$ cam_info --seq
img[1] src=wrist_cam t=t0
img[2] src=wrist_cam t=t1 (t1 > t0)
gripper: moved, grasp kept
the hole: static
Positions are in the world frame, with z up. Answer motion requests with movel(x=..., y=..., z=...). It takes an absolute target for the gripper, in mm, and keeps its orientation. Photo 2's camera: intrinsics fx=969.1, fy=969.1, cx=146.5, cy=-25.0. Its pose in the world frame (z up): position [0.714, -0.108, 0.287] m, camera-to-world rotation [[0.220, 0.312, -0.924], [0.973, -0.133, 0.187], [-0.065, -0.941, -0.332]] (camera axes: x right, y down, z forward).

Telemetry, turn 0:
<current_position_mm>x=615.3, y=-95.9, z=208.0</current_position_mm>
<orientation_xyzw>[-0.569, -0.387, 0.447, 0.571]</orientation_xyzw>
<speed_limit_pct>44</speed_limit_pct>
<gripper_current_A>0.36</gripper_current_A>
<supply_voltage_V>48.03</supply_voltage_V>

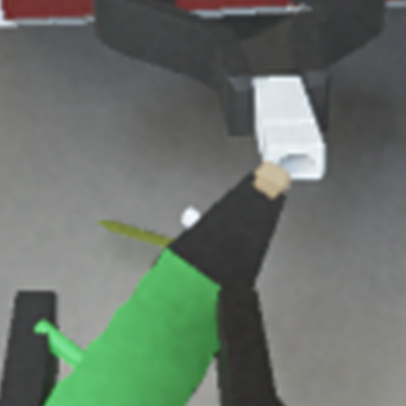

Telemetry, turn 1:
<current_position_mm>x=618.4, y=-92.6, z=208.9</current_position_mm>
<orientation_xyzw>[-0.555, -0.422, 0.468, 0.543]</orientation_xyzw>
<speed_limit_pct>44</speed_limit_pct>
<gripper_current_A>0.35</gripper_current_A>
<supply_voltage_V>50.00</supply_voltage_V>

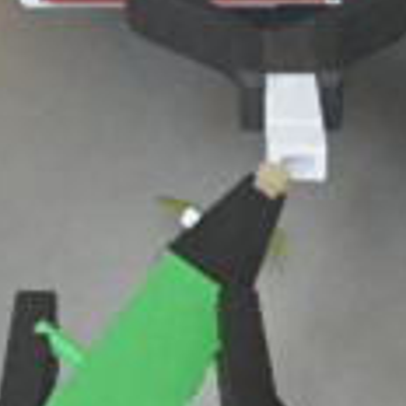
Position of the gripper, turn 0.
x=615.3, y=-95.9, z=208.0

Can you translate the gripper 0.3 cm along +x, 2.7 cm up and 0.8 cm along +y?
movel(x=621.4, y=-84.6, z=235.9)
